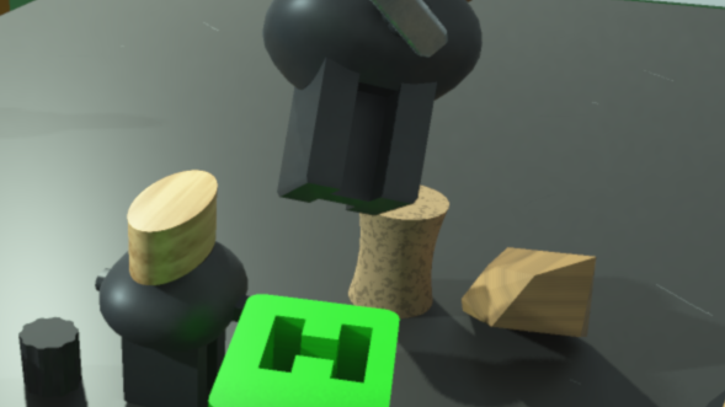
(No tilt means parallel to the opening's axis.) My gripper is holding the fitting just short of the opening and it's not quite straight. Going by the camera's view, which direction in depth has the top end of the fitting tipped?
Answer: Away from the camera
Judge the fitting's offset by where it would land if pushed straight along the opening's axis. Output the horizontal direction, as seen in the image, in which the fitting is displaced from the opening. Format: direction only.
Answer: right
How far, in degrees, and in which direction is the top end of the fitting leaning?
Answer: 4° to the right
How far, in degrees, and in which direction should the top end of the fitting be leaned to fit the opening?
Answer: 4° to the left
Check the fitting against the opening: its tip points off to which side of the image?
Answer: Left
